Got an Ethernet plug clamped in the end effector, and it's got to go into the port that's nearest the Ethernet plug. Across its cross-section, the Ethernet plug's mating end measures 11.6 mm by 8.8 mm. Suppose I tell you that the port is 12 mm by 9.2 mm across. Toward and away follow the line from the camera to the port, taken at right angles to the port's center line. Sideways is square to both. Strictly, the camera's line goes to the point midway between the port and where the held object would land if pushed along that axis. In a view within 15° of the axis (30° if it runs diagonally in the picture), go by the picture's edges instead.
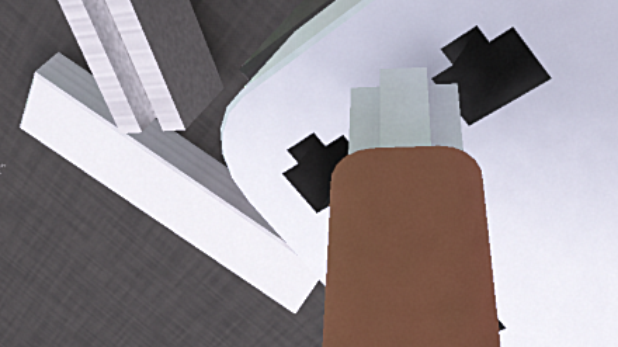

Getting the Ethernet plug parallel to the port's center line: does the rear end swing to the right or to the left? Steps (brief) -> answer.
Leading end at (404, 110)
30 mm back along its center line: (409, 295)
If it were straight, that would be at (289, 275)
The difference has a component of 111.3 px to the right
At about 10.81 px/mm, that's 111.3 / 10.81 = 10.3 mm
Its rear end leans asin(10.3 / 30) = 20° that way, so its leading end points to the left
=> left
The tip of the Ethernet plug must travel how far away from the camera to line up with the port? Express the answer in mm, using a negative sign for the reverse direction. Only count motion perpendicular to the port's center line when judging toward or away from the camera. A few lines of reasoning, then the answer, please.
Leading end at (404, 110), port at (490, 78)
Gap along the axis ≈ 3.6 mm
Pushed straight in, it lands at (415, 93)
Its miss has a component of 54.4 px further from the camera
Scale that way ≈ 7.51 px/mm
Offset = 54.4 / 7.51 = 7.2 mm
=> -7.2
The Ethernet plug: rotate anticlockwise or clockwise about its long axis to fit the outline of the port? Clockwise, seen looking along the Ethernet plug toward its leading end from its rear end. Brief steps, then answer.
Across its leading end, its midline runs from (352, 111) to (456, 108)
Matched to the port, that would run from (366, 139) to (444, 79)
So it's rolled about 41° clockwise
=> anticlockwise
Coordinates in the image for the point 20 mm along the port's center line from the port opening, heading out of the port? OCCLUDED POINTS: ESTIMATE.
(426, 180)
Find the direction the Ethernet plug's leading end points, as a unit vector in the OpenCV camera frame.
[0.01, -0.71, 0.71]
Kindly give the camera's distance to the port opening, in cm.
12.4 cm
